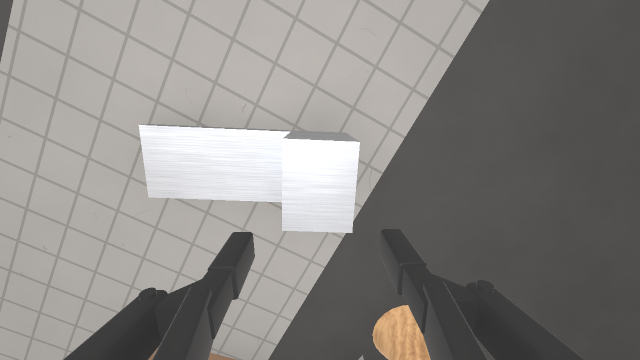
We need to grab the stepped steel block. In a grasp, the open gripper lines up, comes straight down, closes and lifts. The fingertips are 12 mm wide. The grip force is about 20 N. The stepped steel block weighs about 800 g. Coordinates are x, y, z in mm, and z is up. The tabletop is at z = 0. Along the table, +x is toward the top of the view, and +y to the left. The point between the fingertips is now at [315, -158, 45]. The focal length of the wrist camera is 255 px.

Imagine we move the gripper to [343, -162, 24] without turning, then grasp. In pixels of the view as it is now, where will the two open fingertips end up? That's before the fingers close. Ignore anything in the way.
[266, 179] and [380, 177]

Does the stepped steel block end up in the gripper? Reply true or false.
true

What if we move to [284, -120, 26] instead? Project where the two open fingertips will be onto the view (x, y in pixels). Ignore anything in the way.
[199, 277] and [304, 275]

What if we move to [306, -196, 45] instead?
[331, 260] and [454, 257]
